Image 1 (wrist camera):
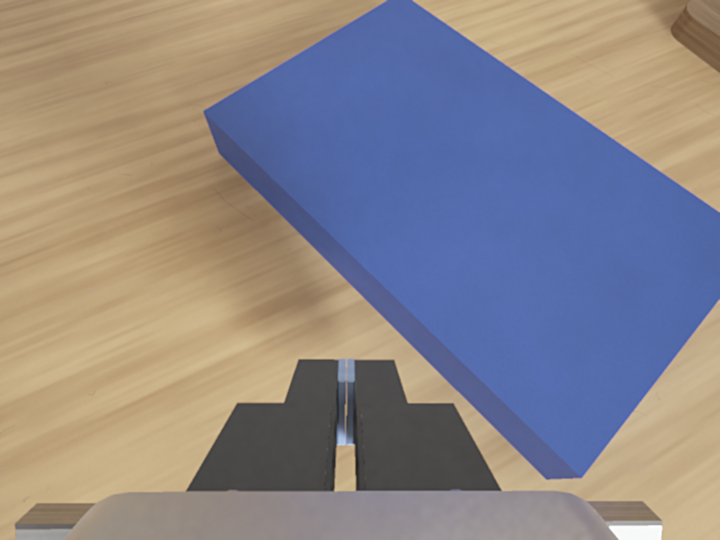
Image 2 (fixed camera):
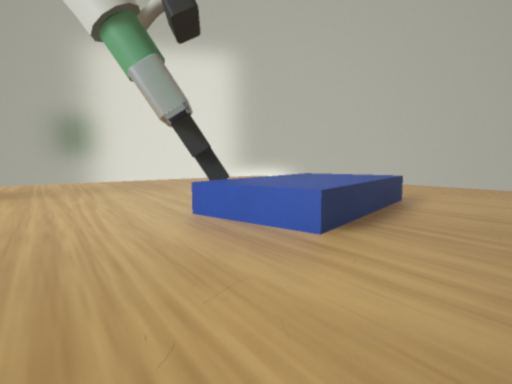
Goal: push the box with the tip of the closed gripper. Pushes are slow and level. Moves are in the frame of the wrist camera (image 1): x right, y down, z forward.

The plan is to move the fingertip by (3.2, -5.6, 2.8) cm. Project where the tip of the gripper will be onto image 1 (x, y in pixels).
(430, 222)

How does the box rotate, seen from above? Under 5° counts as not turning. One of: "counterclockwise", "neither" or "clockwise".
neither

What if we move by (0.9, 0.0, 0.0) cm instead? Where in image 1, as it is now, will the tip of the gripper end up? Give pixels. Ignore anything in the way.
(374, 387)

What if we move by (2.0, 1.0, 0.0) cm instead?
(406, 416)

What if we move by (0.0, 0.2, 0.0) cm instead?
(346, 392)

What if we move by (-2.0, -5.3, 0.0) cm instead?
(284, 223)

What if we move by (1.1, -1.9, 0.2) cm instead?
(380, 327)
